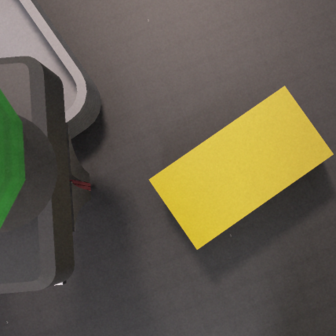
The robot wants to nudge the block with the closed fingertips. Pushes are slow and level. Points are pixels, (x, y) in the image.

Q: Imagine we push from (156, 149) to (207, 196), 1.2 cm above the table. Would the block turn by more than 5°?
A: Yes
